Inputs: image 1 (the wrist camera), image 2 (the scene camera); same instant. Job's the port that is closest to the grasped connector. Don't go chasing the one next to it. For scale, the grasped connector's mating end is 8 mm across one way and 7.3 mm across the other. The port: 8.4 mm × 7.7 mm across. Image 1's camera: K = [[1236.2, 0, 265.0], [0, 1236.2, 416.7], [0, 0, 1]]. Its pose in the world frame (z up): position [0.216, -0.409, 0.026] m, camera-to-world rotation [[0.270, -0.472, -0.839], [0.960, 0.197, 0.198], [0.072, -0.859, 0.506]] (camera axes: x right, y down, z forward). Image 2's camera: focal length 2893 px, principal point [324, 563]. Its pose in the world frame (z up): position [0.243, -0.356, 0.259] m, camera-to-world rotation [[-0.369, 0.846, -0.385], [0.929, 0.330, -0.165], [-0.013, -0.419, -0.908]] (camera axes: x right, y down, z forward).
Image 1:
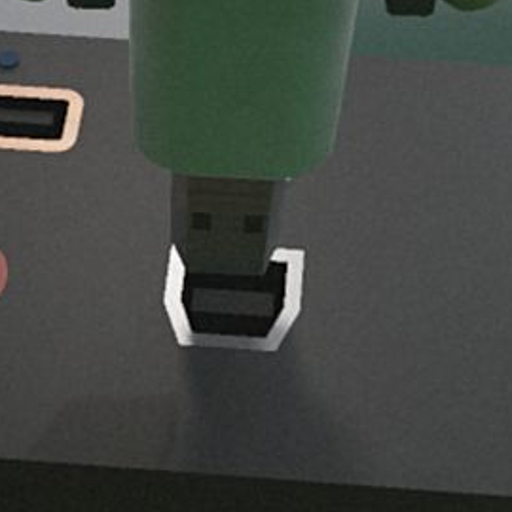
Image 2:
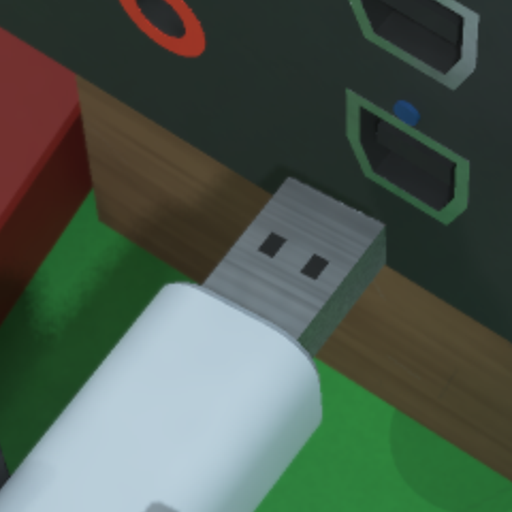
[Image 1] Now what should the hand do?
Tilt the grasped connector's tail end 3° left and 2° toward the camera, pivoting on its tip. Roll it 4° clockwise, as seen from its tail end. Move the grasped connector 0.6 mm right. Then push it straight in.
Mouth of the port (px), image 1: [233, 296]
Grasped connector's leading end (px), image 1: [224, 237]
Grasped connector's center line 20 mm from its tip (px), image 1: [240, 18]
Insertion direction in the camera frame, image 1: [-0.02, 0.51, 0.86]
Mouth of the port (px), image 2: [407, 163]
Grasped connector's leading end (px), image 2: [340, 229]
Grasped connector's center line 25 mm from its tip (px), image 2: [138, 488]
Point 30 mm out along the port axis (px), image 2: [151, 468]
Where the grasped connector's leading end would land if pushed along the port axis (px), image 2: [399, 158]
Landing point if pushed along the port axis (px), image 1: [225, 295]
